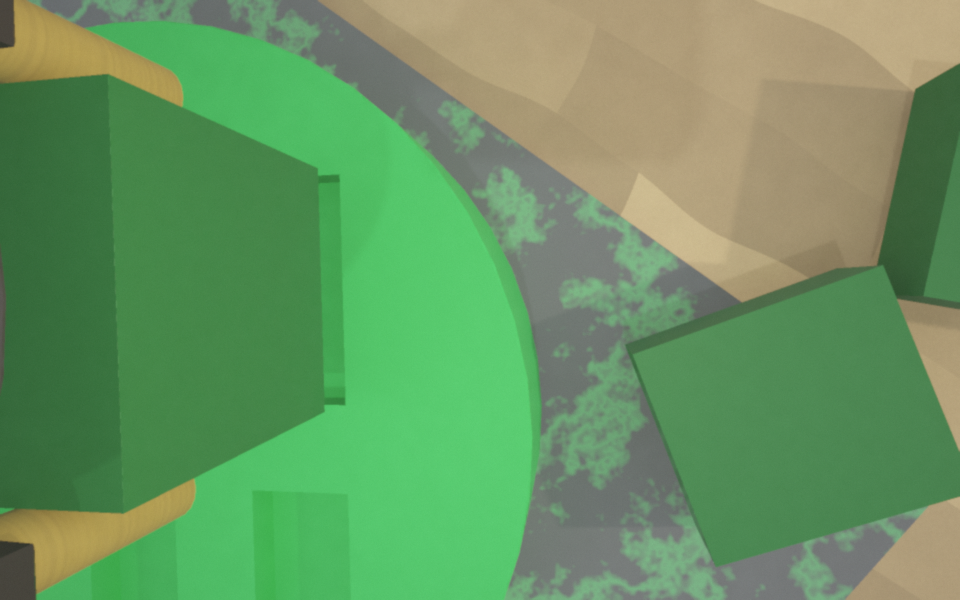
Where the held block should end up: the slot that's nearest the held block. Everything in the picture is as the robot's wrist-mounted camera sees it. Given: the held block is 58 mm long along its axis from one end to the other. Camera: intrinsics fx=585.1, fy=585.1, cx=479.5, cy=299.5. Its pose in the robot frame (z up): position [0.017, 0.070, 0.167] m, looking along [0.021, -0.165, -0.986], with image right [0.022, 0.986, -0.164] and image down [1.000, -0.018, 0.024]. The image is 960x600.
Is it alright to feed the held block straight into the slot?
Yes. It's lined up and straight, so slide it straight in.
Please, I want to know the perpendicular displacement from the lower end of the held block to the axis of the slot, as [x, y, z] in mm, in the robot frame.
[0.0, 0.1, 0.0]
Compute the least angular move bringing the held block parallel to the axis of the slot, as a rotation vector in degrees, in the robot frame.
[0, 0, 0]
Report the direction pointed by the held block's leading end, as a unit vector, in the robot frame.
[0.00, 0.00, -1.00]
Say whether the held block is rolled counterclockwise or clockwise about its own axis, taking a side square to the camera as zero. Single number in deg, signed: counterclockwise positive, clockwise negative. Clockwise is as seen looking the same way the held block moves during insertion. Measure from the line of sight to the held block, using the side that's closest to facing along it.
0
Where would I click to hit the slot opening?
(293, 291)
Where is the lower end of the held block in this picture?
(271, 291)
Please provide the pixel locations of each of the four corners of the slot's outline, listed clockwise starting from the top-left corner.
(242, 179), (339, 174), (345, 405), (249, 404)
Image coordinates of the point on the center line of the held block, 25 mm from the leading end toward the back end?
(199, 293)
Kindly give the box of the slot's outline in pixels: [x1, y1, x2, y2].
[242, 174, 345, 405]
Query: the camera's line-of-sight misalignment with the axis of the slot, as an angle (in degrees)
27
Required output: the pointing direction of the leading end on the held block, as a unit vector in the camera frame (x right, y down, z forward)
[0.16, -0.03, 0.99]
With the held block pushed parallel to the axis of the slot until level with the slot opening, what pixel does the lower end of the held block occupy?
(293, 291)
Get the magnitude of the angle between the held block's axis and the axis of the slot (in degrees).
0
